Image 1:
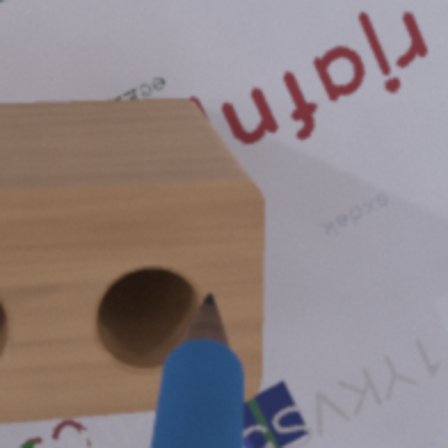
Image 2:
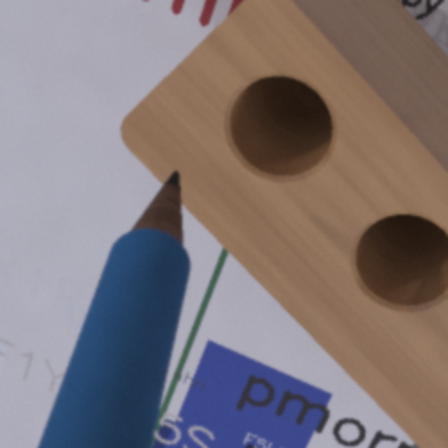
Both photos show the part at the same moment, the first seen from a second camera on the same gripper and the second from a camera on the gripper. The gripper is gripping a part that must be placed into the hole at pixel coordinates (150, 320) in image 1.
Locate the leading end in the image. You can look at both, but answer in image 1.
[209, 296]
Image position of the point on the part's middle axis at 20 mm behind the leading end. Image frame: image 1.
[204, 360]
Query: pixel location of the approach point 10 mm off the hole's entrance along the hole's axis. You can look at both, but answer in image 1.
[158, 346]
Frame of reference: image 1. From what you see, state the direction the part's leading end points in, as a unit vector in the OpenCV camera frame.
[0.00, -0.25, 0.97]
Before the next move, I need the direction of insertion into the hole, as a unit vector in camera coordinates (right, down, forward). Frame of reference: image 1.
[-0.20, -0.21, 0.96]
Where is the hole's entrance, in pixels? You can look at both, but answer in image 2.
[279, 128]
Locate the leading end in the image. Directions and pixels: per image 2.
[176, 173]
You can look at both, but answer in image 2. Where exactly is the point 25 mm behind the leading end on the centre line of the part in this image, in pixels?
[148, 266]
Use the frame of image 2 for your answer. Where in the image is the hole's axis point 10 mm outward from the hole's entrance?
[265, 148]
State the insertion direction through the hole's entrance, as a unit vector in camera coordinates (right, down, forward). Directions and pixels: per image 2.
[0.20, -0.39, 0.90]
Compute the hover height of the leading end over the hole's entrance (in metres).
0.017
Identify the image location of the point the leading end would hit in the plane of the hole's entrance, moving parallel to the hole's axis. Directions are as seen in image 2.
[208, 137]
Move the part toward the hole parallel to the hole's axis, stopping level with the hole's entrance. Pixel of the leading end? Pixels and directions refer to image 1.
[191, 256]
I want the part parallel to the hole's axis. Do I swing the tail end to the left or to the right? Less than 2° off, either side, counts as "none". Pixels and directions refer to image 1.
Right
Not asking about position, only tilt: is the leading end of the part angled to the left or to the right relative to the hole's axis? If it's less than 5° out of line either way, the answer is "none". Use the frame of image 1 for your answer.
Right
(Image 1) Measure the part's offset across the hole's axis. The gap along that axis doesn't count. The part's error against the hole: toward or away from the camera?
Toward
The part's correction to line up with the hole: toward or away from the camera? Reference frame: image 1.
Away
